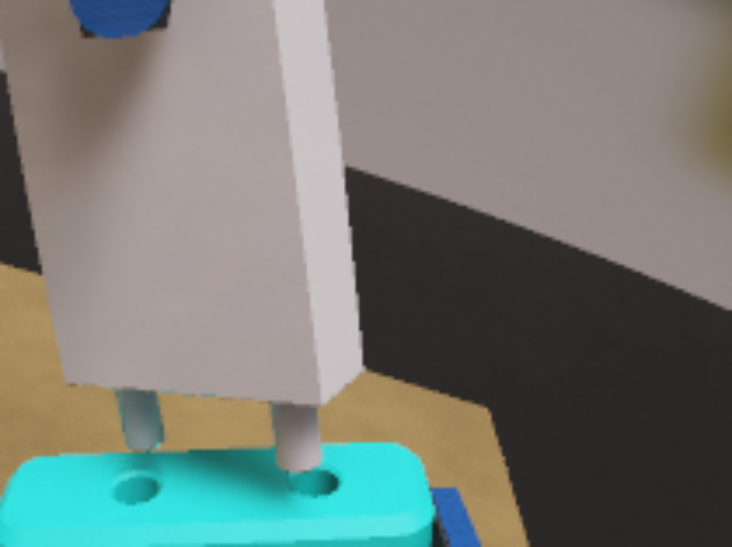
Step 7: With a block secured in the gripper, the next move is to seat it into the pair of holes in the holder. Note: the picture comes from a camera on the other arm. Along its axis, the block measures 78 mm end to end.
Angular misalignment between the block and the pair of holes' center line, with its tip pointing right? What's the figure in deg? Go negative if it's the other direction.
3.5

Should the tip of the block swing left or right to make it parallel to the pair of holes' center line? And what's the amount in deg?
3.5° left

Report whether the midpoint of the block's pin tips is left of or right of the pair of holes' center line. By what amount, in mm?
0.4 mm left

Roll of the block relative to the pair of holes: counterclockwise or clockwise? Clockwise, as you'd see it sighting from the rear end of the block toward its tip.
Clockwise

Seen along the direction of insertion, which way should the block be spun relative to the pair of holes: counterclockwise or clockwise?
It should be spun counterclockwise.

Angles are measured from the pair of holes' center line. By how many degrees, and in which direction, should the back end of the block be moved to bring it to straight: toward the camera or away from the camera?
10.1°, toward the camera
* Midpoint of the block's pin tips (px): [219, 454]
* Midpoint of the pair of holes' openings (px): [224, 483]
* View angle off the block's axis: 65.5°
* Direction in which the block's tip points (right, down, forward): [0.12, 0.91, 0.40]
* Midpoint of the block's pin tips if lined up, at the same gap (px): [221, 454]
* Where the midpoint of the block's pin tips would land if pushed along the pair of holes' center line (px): [222, 483]
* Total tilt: 10.7°
